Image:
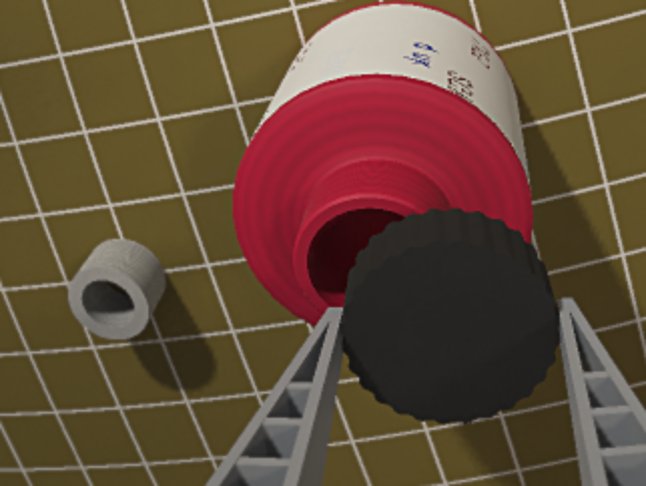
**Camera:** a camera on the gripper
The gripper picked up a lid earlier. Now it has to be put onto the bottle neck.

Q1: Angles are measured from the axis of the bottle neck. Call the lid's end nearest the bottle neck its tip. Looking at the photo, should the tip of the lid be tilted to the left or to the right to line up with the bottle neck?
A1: To the right.

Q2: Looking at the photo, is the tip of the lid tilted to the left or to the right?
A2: To the left.

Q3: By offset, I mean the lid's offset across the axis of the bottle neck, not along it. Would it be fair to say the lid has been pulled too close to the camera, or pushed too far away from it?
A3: pushed

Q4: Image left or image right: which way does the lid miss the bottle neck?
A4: Image right

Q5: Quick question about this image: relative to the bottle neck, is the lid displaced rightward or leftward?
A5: It's displaced rightward.

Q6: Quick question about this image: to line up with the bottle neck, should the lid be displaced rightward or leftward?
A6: It should be displaced leftward.

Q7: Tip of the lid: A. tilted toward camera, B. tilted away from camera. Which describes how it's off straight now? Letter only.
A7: B

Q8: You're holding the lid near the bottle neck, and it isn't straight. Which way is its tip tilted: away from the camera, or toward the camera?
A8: away
